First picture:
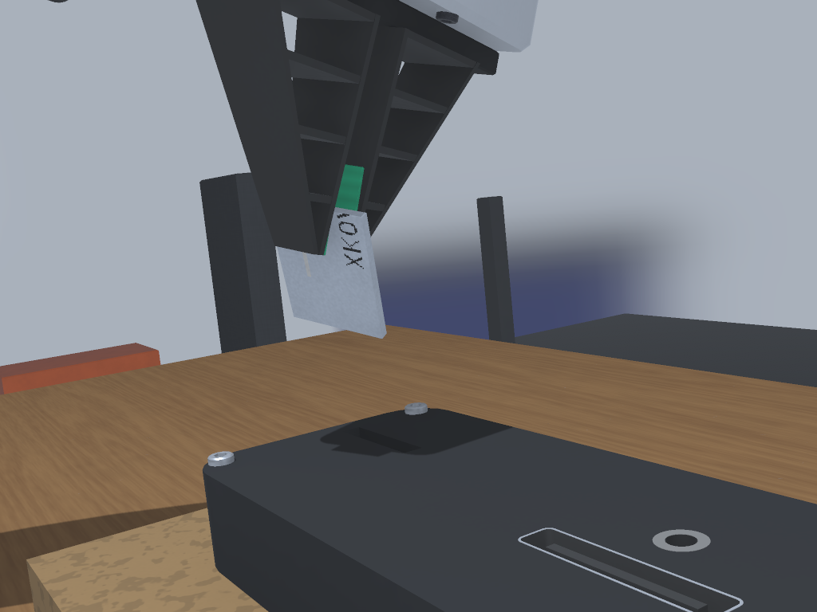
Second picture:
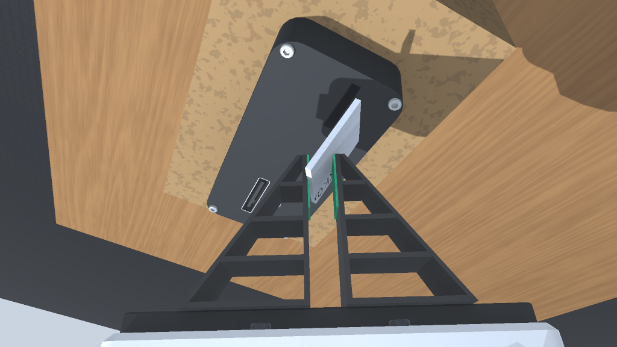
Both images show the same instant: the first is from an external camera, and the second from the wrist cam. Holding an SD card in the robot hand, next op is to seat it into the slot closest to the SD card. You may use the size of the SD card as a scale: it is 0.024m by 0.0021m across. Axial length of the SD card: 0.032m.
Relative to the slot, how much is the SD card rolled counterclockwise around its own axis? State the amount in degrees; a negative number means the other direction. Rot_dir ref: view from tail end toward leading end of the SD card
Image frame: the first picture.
25
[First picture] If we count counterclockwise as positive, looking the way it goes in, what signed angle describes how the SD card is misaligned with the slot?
25°
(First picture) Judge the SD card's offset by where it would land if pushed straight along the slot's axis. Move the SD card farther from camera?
No
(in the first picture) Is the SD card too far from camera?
Yes
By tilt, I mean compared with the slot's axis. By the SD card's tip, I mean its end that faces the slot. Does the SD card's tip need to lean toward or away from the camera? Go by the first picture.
It needs to lean toward the camera.
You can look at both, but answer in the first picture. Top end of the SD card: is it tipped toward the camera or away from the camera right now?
toward
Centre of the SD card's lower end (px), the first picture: (339, 325)
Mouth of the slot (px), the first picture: (380, 439)
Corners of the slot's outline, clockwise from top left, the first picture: (342, 431), (358, 427), (422, 447), (404, 452)
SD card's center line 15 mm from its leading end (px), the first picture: (328, 272)
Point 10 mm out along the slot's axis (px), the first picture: (375, 394)
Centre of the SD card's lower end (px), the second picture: (357, 120)
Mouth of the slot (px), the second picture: (341, 107)
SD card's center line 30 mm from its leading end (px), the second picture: (313, 183)
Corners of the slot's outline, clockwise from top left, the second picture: (351, 82), (361, 87), (331, 129), (323, 125)
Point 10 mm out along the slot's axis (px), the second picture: (339, 121)
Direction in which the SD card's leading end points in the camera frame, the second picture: [0.54, -0.75, 0.37]
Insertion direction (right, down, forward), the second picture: [0.13, -0.73, 0.67]
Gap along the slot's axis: 24 mm
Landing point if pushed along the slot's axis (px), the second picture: (359, 83)
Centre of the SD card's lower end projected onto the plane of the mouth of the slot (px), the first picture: (350, 427)
